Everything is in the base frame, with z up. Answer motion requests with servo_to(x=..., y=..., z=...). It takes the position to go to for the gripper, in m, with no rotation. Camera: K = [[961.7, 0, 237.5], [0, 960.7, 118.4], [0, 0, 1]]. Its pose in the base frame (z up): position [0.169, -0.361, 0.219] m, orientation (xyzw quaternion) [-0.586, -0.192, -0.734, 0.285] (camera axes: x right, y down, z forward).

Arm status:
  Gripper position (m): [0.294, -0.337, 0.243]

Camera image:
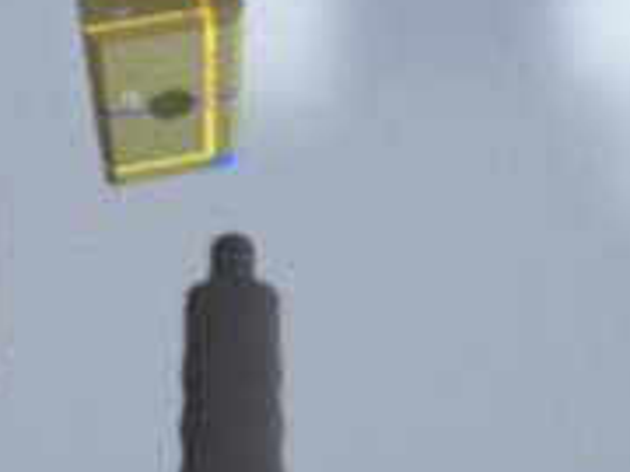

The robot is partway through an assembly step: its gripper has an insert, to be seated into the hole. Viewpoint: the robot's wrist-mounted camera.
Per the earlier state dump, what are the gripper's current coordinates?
[0.294, -0.337, 0.243]
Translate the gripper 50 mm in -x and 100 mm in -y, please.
servo_to(x=0.244, y=-0.437, z=0.243)
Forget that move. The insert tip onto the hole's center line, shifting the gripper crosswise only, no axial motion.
servo_to(x=0.296, y=-0.337, z=0.240)
